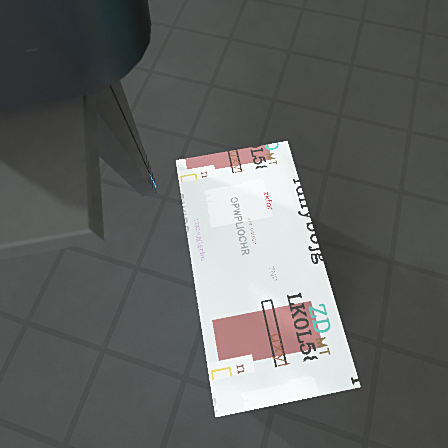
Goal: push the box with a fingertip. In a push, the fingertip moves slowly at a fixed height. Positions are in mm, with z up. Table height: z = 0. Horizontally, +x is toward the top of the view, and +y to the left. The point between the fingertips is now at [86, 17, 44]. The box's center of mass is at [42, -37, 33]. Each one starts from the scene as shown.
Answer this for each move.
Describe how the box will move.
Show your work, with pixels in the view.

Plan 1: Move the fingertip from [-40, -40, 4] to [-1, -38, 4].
Center of mass: [252, 274]
Path: [258, 443] to [253, 362]
The line of the push goes through the center of mass.
That leaves almost no lever to turn it.
Answer: It slides along with almost no turn.

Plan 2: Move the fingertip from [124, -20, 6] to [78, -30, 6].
Center of mass: [252, 274]
Path: [220, 162] to [236, 226]
The line of the push goes through the center of mass.
That leaves almost no lever to turn it.
Answer: It slides along with almost no turn.
